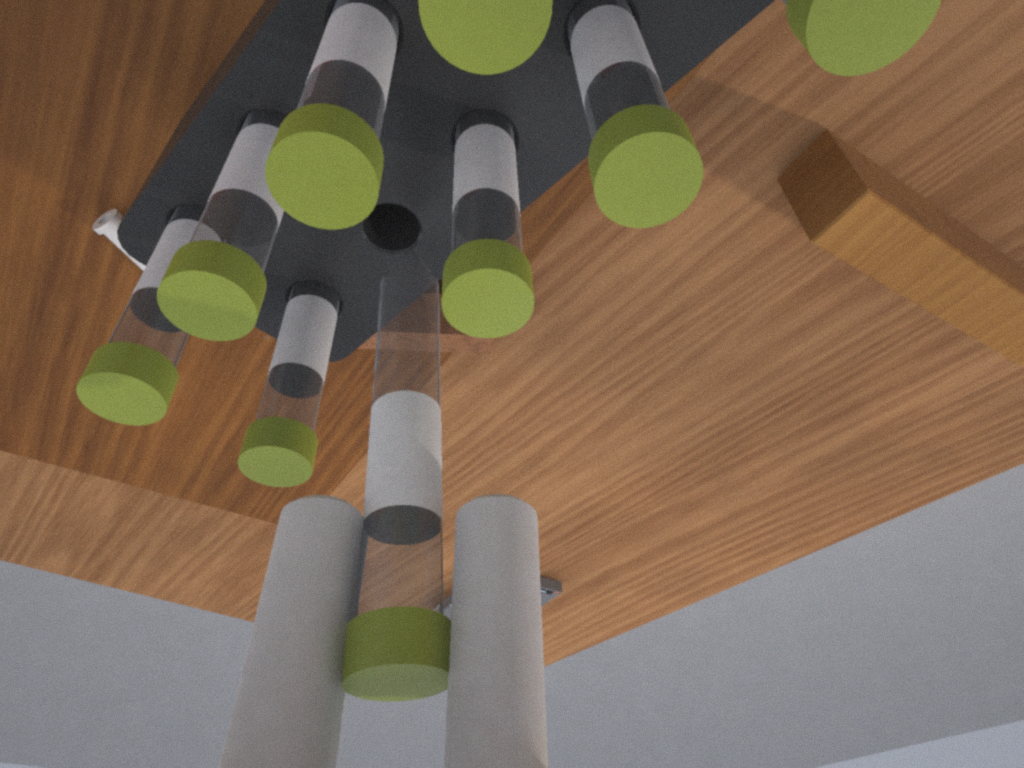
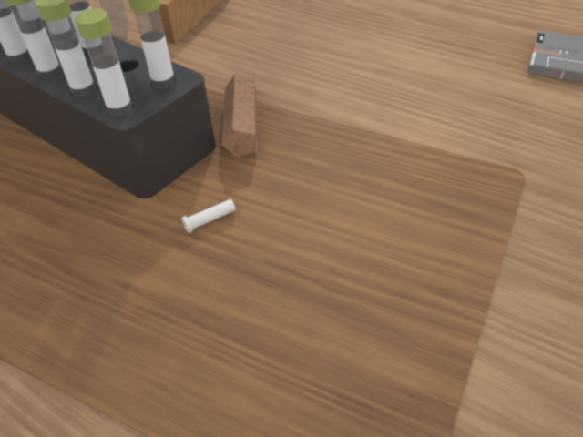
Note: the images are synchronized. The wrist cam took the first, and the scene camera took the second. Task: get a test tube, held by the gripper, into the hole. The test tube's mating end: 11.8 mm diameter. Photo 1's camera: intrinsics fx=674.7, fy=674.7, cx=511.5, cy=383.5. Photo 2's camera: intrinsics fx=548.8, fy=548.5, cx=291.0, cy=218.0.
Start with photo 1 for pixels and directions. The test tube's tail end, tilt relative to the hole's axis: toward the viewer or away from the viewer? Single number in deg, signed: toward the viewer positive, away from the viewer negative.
0.6
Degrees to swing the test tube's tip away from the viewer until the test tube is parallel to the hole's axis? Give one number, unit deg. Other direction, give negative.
-0.6
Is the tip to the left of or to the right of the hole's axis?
right
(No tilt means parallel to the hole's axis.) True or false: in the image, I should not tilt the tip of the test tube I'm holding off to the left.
True
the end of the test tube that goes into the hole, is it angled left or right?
left
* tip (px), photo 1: [410, 255]
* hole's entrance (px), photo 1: [391, 229]
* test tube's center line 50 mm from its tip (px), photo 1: [405, 442]
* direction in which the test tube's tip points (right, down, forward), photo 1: [-0.08, -0.75, 0.66]
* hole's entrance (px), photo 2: [126, 65]
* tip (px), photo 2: [123, 45]
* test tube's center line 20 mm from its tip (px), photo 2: [113, 10]
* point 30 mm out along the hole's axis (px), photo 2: [112, 13]
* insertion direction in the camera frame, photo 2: [0.04, 0.69, 0.72]
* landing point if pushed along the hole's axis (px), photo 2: [127, 60]
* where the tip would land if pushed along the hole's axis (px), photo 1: [413, 229]
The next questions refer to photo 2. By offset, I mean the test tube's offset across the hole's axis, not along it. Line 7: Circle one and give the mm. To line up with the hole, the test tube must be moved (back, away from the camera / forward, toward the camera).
Forward, toward the camera, 4.8 mm
